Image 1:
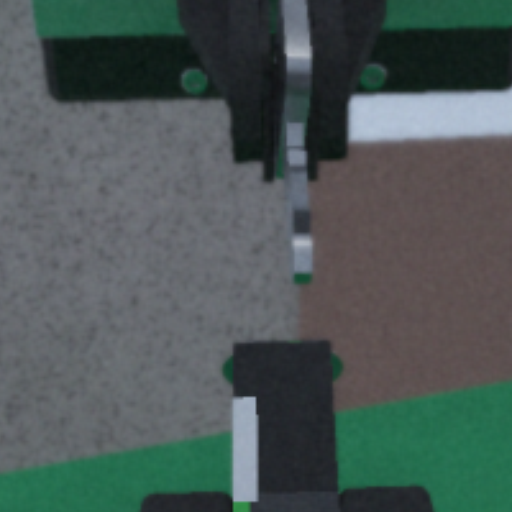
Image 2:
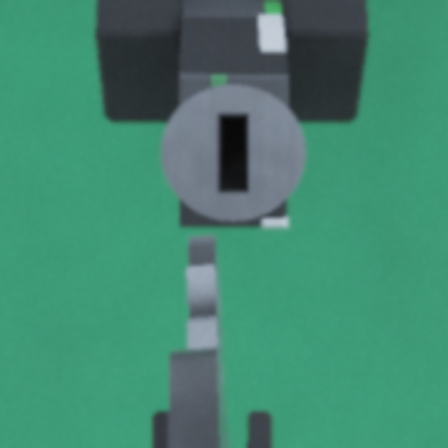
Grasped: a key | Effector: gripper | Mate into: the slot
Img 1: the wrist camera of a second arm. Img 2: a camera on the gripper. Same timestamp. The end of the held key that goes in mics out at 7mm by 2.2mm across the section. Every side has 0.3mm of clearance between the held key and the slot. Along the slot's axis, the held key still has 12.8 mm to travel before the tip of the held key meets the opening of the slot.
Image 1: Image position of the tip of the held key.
(302, 278)
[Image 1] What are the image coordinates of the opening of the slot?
(282, 370)
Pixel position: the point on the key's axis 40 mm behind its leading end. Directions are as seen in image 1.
(287, 56)
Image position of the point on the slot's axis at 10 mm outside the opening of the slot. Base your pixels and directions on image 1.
(280, 288)
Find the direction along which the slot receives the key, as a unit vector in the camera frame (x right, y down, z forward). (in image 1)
[0.03, 0.84, -0.54]
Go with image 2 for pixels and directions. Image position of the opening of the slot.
(233, 153)
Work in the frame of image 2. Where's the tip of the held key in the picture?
(203, 246)
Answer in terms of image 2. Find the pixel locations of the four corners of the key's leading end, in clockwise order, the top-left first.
(189, 237), (215, 234), (217, 256), (191, 258)
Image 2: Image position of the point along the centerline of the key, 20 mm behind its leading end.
(206, 412)
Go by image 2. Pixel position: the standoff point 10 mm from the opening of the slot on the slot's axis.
(234, 201)
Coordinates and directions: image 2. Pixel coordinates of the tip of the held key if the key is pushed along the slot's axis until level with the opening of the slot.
(204, 181)
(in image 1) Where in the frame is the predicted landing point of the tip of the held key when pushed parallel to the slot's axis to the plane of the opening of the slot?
(306, 380)
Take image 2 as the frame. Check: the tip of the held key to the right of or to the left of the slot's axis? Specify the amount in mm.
Left, 2.6 mm
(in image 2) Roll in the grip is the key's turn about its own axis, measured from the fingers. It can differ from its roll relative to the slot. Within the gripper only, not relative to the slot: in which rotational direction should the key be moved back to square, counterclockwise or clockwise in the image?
Clockwise
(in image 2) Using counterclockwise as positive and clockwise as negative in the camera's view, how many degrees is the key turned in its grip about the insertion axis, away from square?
+5°
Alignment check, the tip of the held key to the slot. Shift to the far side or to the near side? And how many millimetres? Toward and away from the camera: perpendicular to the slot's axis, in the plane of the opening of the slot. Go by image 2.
Near side, 2.7 mm
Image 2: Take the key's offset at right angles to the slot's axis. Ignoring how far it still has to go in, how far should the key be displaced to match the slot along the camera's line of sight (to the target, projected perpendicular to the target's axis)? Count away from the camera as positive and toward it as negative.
-2.7 mm
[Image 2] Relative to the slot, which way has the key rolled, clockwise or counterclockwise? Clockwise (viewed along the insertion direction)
Counterclockwise
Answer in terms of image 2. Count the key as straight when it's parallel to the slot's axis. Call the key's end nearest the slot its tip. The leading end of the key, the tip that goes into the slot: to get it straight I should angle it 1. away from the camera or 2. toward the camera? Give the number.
1
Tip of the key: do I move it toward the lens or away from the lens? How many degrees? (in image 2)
Away from the lens, 8°
